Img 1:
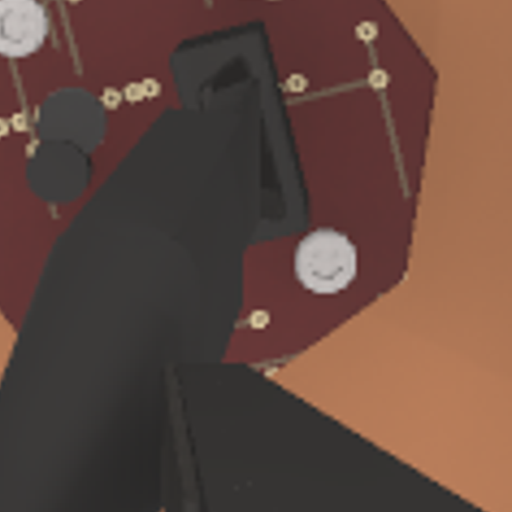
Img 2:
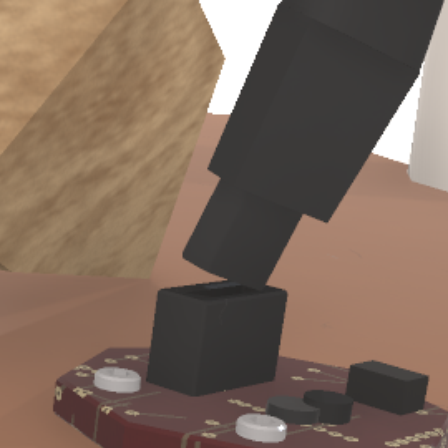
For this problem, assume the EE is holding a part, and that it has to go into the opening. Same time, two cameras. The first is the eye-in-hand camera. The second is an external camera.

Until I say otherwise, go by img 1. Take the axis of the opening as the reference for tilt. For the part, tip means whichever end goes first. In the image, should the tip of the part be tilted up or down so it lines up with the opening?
down

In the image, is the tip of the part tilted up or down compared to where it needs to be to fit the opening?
up

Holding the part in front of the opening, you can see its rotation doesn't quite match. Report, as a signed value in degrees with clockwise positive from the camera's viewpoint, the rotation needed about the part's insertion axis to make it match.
-17 degrees

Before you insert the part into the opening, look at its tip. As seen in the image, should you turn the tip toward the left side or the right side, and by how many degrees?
The left side, 10 degrees

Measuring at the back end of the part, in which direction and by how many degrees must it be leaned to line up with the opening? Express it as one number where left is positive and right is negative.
-10°
